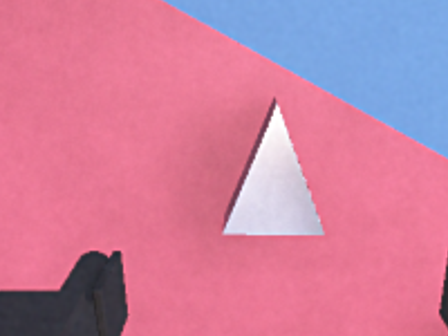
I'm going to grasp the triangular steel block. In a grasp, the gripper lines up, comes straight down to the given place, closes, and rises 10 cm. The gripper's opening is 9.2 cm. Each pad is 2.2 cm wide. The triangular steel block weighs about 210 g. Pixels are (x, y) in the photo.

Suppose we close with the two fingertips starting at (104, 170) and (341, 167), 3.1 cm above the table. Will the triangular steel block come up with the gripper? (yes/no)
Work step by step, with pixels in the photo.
Way in: clear.
Between the pads: nothing. They close 0.9 cm short of it.
Answer: no
